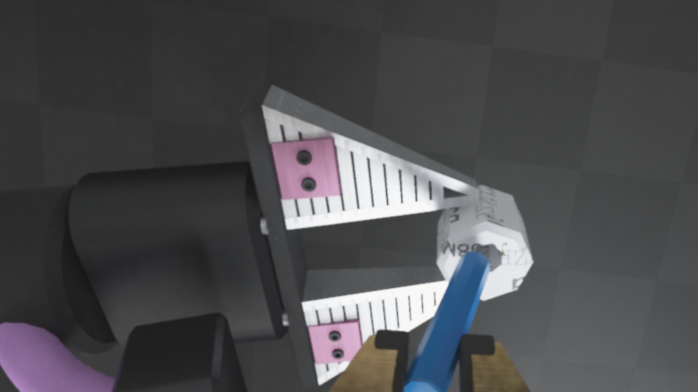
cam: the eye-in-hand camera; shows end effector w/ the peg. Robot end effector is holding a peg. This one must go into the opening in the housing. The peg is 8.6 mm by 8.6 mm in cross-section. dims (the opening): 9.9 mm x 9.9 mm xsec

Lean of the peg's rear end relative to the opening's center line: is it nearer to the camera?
Yes
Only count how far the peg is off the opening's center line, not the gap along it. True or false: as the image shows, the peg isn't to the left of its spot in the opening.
False
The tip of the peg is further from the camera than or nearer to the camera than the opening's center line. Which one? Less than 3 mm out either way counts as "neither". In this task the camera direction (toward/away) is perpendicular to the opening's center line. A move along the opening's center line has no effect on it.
neither
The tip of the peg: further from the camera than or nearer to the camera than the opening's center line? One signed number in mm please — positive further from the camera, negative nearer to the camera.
-1.7
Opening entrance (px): [485, 258]
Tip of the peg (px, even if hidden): [474, 264]
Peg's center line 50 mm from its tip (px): [427, 381]
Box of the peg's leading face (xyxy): [461, 252, 488, 275]
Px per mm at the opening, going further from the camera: 2.8
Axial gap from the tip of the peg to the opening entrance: 4.8 mm
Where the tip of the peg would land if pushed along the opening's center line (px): [474, 254]
